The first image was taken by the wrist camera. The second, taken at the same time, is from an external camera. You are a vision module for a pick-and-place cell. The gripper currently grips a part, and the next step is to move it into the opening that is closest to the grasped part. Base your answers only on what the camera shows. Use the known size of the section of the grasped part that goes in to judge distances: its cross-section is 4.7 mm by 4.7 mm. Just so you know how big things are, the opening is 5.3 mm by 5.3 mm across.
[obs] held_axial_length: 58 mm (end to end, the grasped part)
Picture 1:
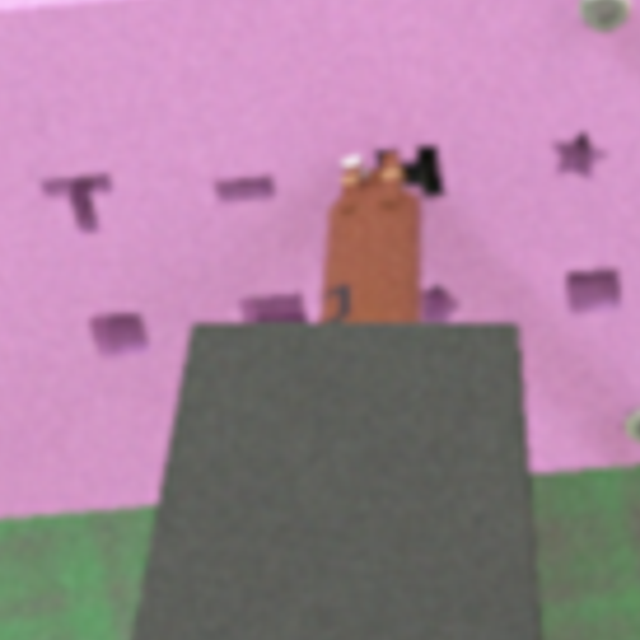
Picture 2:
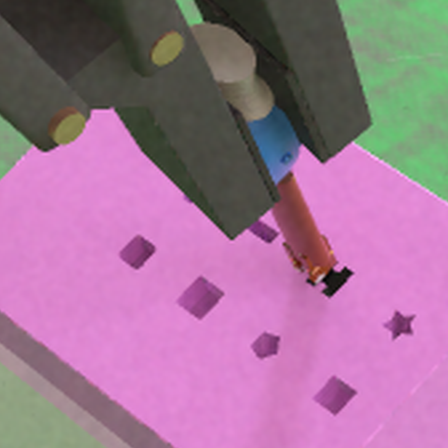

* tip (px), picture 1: [376, 177]
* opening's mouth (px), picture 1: [410, 173]
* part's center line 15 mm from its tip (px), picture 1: [371, 283]
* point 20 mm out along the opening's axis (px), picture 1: [398, 320]
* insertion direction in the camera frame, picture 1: [0.01, -0.54, 0.84]
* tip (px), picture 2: [315, 265]
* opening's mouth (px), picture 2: [329, 276]
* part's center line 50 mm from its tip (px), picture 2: [231, 84]
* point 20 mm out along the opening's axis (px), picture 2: [294, 207]
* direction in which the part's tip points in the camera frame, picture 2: [0.33, 0.47, 0.82]
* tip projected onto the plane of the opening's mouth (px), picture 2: [316, 266]
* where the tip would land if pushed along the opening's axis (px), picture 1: [376, 175]
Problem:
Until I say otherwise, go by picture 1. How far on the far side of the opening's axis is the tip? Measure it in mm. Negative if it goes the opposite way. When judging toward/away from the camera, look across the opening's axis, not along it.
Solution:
0.5
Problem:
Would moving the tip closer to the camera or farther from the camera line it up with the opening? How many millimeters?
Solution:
closer, 0.5 mm
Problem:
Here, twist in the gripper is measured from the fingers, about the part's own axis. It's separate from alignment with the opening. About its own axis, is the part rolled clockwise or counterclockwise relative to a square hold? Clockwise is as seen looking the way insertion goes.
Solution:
counterclockwise
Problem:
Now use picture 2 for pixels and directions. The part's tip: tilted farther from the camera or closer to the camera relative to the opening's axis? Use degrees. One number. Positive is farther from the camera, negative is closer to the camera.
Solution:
2
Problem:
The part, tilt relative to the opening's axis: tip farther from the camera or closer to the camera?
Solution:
farther
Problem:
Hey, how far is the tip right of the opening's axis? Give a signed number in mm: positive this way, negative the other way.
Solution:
-1.1
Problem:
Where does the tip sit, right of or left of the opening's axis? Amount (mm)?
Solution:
left, 1.1 mm
